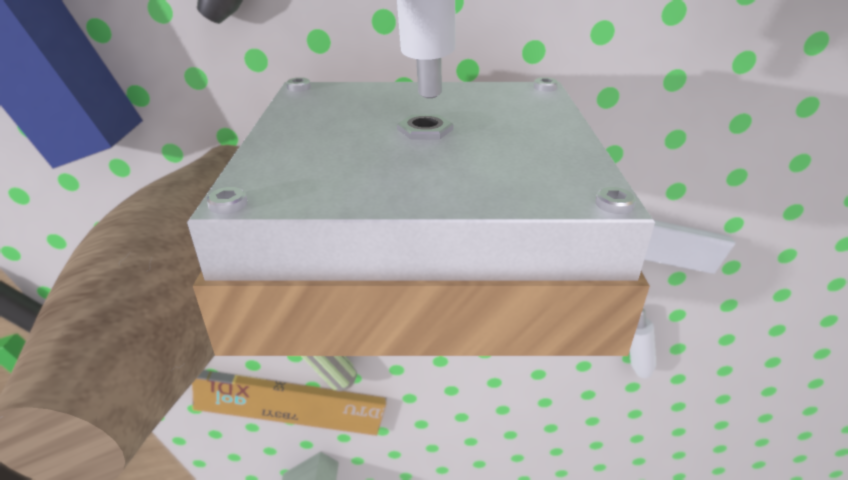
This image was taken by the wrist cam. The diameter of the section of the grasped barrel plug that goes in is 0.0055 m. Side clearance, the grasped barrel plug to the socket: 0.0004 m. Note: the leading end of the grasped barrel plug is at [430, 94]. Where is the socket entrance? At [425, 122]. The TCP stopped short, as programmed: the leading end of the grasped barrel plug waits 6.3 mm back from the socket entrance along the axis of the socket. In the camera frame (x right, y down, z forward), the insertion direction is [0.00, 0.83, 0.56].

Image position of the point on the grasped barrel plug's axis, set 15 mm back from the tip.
[427, 29]

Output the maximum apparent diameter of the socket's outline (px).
26

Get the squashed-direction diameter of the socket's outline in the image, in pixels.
10

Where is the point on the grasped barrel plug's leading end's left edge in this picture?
[422, 94]

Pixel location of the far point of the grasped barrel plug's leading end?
[430, 90]

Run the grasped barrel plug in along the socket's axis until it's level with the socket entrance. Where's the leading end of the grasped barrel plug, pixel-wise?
[430, 120]

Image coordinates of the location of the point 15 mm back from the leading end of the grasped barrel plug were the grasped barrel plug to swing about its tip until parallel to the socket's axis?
[430, 25]

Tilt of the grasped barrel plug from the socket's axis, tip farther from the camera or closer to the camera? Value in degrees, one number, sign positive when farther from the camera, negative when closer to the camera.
9

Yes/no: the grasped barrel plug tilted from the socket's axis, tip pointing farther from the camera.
yes

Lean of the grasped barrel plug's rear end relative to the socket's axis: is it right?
no

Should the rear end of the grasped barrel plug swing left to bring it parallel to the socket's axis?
no

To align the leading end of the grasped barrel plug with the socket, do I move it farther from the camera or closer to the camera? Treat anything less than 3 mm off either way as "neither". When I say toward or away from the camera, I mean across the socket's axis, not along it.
neither

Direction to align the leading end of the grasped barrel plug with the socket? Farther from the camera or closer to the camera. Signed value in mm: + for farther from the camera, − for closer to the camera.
-1

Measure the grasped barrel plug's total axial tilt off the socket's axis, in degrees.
9
